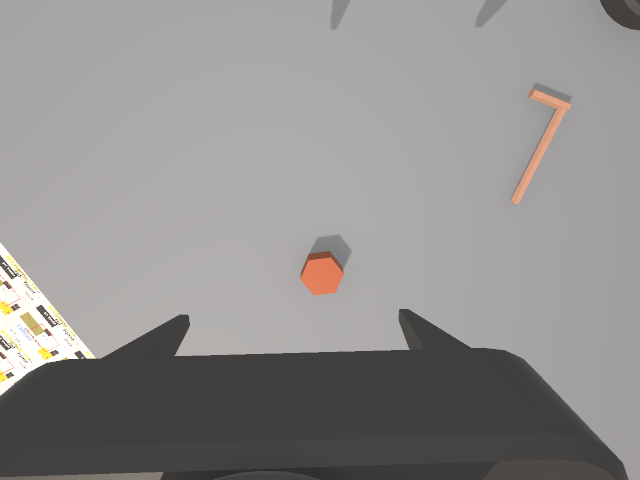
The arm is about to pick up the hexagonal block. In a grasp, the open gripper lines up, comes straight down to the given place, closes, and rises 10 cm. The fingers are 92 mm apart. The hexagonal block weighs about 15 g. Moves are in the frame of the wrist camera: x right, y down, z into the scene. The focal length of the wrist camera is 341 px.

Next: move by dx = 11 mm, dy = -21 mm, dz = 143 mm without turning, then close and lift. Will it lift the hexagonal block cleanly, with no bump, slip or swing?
No.
